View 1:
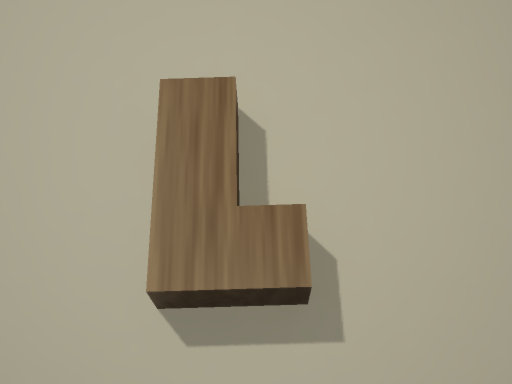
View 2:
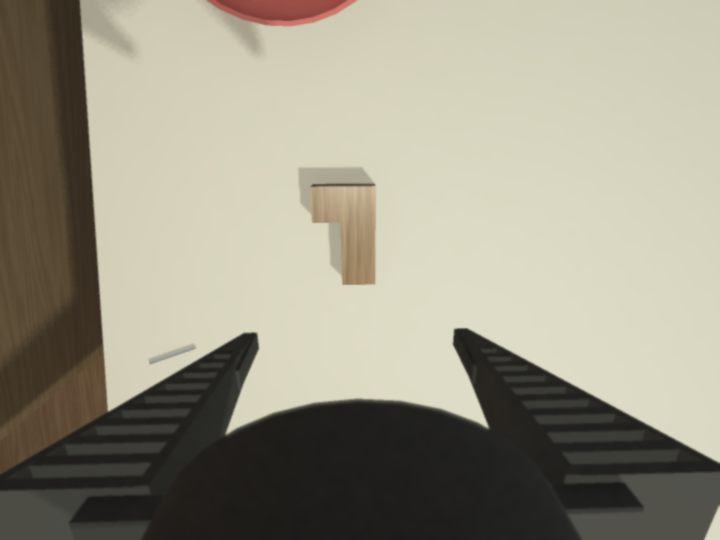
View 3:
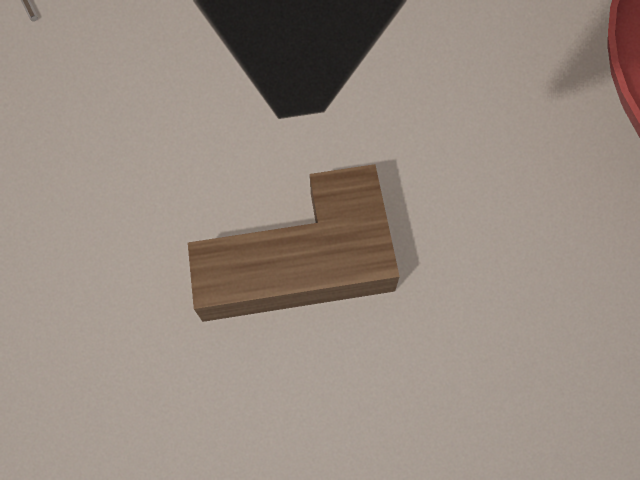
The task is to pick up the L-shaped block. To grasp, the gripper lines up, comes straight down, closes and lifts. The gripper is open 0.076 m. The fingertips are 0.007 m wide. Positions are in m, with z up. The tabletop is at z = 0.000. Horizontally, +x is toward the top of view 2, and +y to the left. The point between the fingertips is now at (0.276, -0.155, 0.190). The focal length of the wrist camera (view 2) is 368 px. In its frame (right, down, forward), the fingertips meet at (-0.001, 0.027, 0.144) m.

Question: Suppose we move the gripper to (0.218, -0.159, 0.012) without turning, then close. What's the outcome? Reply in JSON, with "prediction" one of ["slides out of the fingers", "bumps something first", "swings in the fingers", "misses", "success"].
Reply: {"prediction": "misses"}
